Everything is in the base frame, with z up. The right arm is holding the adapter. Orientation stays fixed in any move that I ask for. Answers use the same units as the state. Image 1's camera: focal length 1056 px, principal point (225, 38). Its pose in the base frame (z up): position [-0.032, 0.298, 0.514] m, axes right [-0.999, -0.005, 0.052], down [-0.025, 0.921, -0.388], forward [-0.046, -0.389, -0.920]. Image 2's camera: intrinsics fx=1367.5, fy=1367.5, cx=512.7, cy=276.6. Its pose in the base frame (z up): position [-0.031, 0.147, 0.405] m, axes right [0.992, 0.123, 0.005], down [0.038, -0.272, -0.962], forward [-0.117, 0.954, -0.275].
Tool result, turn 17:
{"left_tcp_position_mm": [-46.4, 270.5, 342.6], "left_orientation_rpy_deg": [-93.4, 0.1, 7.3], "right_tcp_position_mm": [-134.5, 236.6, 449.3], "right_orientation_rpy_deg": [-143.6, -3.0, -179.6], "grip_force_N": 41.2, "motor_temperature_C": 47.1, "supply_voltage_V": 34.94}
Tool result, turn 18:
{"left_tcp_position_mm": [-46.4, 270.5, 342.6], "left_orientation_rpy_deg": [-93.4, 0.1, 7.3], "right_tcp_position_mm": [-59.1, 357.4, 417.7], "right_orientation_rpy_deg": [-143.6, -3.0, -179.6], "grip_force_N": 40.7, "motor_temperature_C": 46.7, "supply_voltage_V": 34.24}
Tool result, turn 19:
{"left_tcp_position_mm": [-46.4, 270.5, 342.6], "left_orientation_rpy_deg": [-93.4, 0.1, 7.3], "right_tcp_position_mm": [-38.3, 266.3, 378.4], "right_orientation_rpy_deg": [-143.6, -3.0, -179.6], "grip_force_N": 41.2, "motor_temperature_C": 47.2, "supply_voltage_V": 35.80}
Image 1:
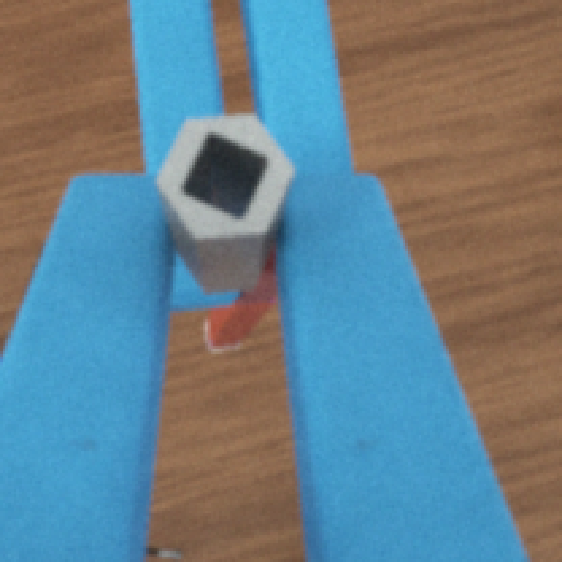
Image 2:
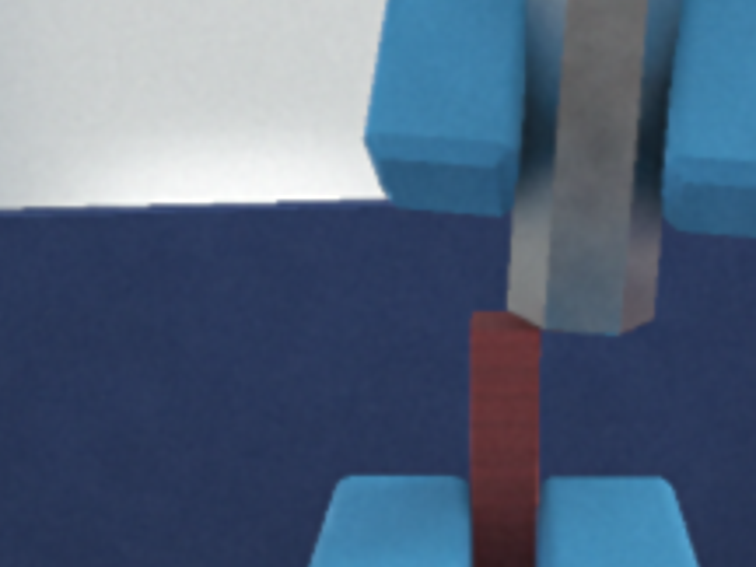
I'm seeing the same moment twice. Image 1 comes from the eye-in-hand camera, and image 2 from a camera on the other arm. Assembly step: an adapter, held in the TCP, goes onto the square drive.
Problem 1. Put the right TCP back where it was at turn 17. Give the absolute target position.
[-134.5, 236.6, 449.3]
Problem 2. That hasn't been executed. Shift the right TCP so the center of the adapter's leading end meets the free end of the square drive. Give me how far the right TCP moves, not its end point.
[-6.9, -0.4, -0.5]
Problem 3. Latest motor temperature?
47.2 C
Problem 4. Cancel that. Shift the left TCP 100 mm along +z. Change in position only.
[0.0, 0.0, 100.0]
